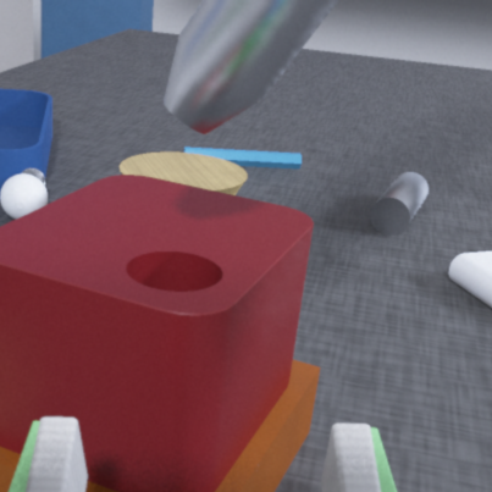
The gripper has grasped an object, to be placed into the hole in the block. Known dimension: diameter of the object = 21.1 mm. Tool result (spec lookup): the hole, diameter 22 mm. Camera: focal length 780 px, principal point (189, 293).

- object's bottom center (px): (185, 117)
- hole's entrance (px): (174, 270)
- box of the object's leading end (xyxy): [163, 100, 207, 134]
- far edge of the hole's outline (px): (175, 251)
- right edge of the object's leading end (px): (207, 132)
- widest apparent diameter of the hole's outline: 97 px
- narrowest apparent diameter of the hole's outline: 40 px
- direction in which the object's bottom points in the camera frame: [-0.58, 0.72, 0.38]
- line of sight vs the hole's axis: 66°
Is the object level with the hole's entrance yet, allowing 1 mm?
no
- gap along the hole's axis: 34.9 mm
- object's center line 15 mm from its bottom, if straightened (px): (190, 42)
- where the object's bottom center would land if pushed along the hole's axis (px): (174, 270)
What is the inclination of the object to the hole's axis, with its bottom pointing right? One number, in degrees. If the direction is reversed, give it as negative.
-32
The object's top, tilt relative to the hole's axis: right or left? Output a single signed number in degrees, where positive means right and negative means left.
32
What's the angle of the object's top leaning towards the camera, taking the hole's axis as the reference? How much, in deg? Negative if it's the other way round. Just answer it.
1
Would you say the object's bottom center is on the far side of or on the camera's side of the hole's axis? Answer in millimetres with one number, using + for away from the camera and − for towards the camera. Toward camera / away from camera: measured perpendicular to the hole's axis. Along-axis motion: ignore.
0.0
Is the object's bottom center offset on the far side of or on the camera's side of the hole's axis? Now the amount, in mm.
0.0 mm
